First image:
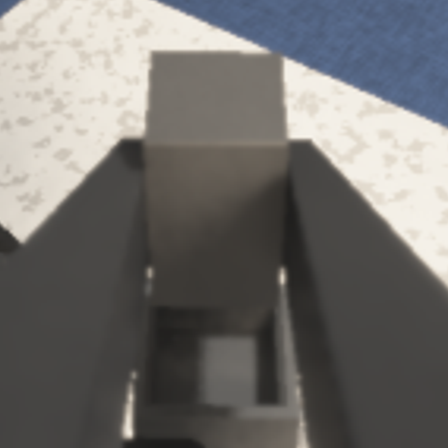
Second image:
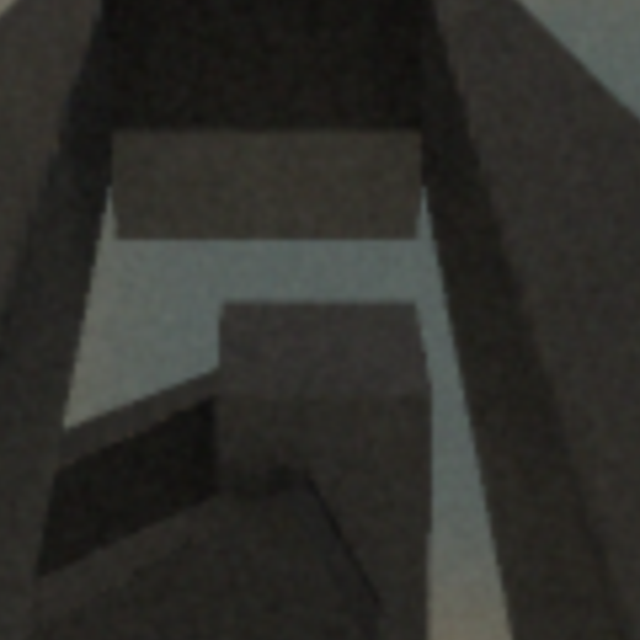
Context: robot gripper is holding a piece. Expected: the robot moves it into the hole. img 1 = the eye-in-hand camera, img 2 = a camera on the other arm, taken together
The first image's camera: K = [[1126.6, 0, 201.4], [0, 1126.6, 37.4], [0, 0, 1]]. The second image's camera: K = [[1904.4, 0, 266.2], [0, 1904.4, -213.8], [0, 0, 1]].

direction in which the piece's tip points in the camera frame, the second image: [0.00, -0.99, -0.16]
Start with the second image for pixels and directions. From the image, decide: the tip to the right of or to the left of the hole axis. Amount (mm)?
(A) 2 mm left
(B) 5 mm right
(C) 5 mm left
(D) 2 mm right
B
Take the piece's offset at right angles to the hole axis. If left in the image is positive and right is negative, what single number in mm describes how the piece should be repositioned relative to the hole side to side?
+5 mm
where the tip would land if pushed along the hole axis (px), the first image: [215, 320]
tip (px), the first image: [215, 258]
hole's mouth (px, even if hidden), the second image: [266, 184]
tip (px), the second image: [321, 345]
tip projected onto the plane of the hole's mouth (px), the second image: [322, 184]
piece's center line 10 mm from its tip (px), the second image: [320, 445]
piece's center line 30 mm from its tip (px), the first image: [216, 117]
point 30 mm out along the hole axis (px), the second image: [266, 488]
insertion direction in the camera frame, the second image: [0.00, -0.99, -0.16]
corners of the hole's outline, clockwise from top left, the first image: [156, 296], [274, 297], [279, 400], [150, 399]
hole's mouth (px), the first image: [215, 346]
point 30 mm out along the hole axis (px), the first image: [216, 220]
